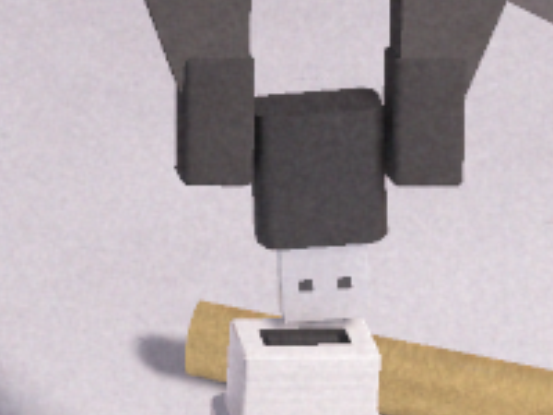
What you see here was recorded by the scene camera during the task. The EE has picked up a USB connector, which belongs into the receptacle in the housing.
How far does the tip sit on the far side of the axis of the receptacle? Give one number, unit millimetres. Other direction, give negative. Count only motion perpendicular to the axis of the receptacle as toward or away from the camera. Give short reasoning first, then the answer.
Tip at (324, 313), receptacle at (304, 336)
Gap along the axis ≈ 1.6 mm
Pushed straight in, it lands at (323, 323)
Its miss has a component of 15.2 px farther from the camera
Scale that way ≈ 3.43 px/mm
Offset = 15.2 / 3.43 = 4.4 mm
Answer: 4.4
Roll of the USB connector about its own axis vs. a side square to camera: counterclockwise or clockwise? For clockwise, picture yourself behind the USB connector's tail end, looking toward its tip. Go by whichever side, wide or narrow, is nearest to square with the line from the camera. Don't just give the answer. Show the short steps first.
Across its tip, its midline runs from (280, 316) to (368, 309)
Square to the camera, that would run from (280, 313) to (368, 312)
So it's rolled about 8° counterclockwise
Answer: Counterclockwise
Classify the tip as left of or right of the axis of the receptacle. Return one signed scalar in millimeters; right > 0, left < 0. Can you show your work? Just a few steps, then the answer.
Tip at (324, 313), receptacle at (304, 336)
Gap along the axis ≈ 1.6 mm
Pushed straight in, it lands at (323, 323)
Its miss has a component of 17.9 px right
Scale that way ≈ 7.4 px/mm
Offset = 17.9 / 7.4 = 2.4 mm
Answer: 2.4
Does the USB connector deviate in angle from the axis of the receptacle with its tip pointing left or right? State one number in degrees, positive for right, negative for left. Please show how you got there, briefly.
Tip at (324, 313)
30 mm back along its center line: (315, 118)
If it were straight, that would be at (337, 117)
The difference has a component of 21.8 px left
At about 7.51 px/mm, that's 21.8 / 7.51 = 2.9 mm
Its tail end leans asin(2.9 / 30) = 6° that way, so its tip points right
Answer: 6
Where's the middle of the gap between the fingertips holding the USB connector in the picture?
(317, 178)
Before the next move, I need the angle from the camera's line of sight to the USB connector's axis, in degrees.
61°
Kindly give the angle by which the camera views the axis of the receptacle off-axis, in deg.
62°
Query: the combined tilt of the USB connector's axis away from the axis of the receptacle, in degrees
6°
